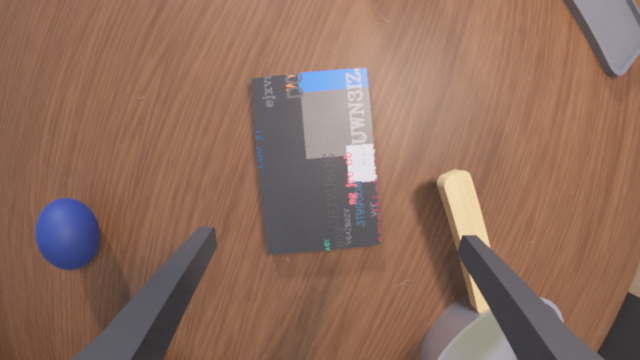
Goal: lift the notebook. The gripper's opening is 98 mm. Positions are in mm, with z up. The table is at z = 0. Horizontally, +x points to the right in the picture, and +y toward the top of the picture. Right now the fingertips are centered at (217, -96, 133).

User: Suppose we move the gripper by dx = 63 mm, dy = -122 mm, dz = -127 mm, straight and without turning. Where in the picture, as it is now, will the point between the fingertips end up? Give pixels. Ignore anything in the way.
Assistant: (398, 328)

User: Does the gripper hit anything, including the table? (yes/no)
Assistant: yes
